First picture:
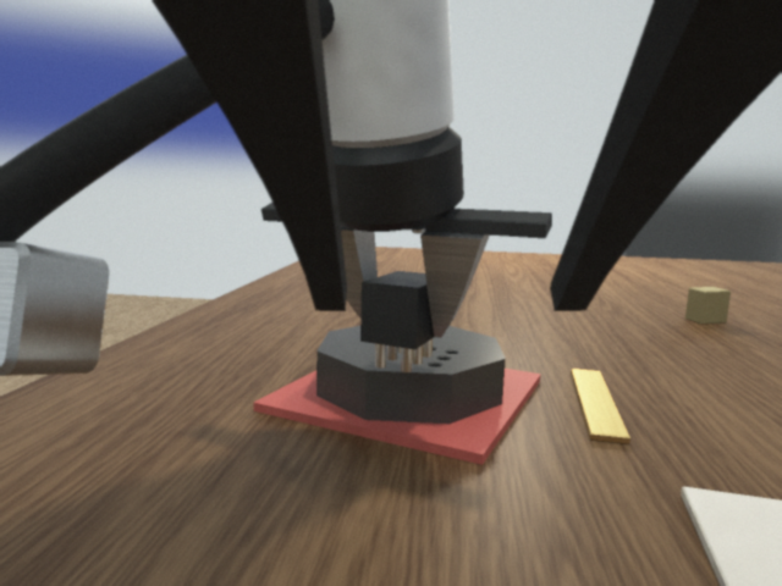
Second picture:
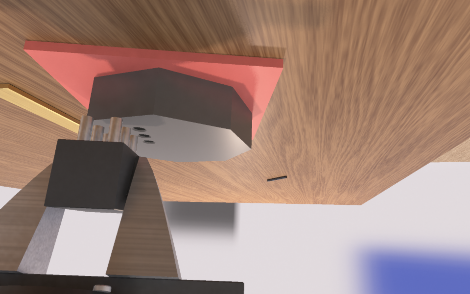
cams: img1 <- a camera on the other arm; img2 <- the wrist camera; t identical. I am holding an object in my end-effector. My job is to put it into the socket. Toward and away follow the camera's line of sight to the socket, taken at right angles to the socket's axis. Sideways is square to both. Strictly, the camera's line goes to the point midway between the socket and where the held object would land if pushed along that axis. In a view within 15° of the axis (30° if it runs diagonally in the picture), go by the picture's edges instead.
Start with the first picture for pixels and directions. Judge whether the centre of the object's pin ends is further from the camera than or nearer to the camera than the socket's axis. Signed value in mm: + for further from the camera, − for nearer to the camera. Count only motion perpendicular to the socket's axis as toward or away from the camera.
-31
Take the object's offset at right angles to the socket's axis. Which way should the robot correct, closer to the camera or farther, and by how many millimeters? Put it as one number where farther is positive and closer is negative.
+31 mm
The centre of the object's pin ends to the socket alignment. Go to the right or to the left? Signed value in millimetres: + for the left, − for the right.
-13
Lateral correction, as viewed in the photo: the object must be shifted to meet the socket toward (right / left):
Right
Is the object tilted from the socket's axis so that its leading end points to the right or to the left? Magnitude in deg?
0°
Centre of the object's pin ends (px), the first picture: [404, 360]
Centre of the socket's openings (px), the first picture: [432, 356]
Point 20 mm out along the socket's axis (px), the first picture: [434, 317]
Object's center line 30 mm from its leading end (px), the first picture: [406, 294]
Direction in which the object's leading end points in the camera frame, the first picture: [-0.03, 0.98, 0.19]
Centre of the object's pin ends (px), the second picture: [112, 127]
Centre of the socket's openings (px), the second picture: [133, 135]
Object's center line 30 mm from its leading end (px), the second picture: [101, 194]
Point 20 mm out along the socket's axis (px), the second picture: [128, 170]
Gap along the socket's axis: 7 mm
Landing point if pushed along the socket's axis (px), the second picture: [114, 113]
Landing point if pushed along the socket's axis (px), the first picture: [403, 375]
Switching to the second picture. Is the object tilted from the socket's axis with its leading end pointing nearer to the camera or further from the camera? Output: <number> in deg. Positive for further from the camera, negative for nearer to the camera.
0
